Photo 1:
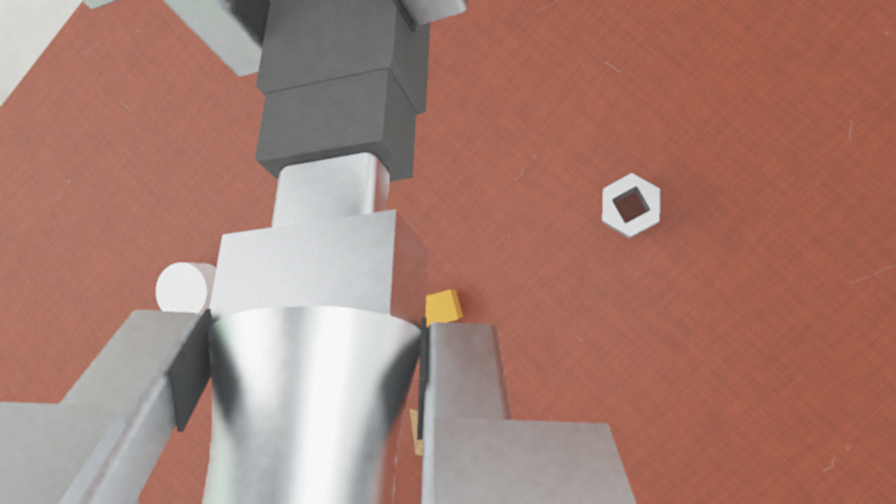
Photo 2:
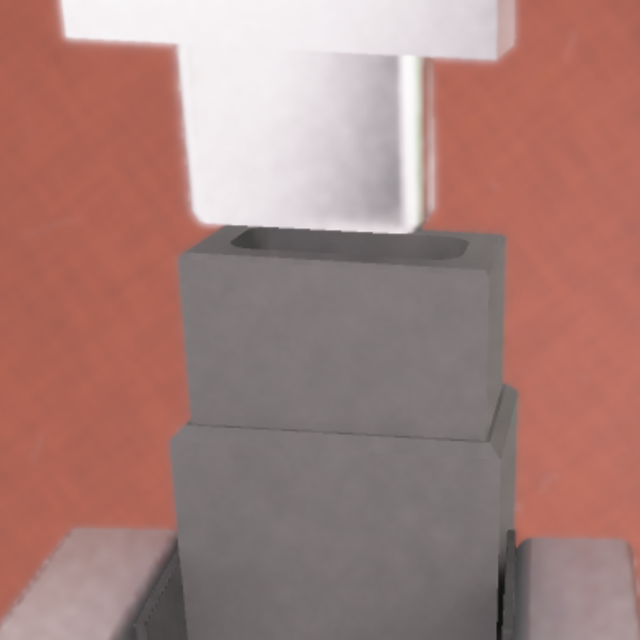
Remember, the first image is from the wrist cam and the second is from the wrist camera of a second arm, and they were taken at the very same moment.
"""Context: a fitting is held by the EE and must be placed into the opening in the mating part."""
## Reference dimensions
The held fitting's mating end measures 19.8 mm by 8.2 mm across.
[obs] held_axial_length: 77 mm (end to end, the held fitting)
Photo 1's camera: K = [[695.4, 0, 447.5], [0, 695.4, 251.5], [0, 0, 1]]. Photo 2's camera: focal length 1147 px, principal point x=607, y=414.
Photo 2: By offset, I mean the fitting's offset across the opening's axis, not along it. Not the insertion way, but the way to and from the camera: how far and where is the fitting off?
3.2 mm too close to the camera

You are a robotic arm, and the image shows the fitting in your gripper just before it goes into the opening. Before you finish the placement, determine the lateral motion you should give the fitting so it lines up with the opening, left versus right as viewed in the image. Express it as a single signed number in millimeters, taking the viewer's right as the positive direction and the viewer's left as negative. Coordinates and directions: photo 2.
+3.1 mm

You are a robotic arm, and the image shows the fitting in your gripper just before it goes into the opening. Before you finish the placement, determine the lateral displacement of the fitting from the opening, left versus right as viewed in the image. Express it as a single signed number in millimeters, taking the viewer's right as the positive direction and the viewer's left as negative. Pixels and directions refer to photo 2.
-3.1 mm
